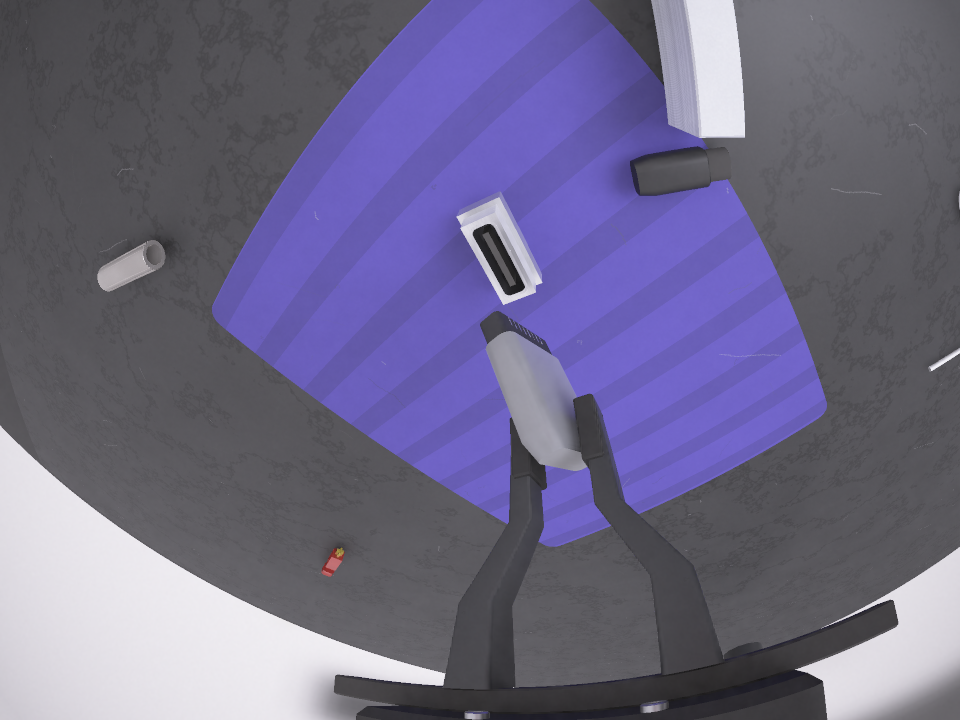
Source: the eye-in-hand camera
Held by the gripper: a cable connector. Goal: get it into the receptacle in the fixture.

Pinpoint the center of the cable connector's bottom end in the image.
[514, 333]
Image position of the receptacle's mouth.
[499, 260]
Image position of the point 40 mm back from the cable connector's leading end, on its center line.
[563, 443]
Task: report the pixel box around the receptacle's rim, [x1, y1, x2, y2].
[473, 223, 524, 295]
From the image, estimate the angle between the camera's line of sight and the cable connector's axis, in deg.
53.2°
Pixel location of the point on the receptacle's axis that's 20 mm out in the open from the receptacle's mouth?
[496, 287]
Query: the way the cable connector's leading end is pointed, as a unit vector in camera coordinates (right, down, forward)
[-0.28, -0.76, 0.59]
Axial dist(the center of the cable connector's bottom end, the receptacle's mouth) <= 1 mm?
No
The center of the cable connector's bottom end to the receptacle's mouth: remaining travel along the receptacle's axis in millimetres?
28.6 mm
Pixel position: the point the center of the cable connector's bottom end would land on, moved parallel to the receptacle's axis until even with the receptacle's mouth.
[516, 290]
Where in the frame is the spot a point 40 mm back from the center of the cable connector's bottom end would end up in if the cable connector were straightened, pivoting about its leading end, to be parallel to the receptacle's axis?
[509, 426]
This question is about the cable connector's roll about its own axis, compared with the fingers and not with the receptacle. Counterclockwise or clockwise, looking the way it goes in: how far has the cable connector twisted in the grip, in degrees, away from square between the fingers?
counterclockwise, 12.8 degrees
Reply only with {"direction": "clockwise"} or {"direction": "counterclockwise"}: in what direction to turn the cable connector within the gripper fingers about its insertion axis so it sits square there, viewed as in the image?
{"direction": "clockwise"}
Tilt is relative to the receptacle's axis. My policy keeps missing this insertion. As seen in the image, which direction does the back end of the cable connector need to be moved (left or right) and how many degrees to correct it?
Left, 22.3 degrees
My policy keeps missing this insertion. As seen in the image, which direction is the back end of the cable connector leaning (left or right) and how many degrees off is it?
Right, 22.3 degrees
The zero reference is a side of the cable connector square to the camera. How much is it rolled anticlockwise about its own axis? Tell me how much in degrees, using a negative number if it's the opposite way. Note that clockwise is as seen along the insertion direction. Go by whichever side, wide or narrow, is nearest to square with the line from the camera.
22.2
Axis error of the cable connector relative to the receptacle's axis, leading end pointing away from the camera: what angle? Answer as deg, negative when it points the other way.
-14.3
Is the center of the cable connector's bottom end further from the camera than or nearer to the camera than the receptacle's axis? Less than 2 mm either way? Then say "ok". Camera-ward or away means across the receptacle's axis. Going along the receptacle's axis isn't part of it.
Further
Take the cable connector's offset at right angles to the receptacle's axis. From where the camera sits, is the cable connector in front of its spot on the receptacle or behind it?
behind
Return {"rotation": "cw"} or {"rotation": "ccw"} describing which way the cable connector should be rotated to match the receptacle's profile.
{"rotation": "cw"}
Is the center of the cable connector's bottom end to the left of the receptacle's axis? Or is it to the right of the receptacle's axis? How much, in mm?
Right, 7.2 mm
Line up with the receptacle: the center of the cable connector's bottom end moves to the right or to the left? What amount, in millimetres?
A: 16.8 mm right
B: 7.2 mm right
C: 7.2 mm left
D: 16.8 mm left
C
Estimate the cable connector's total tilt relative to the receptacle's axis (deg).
26.3°
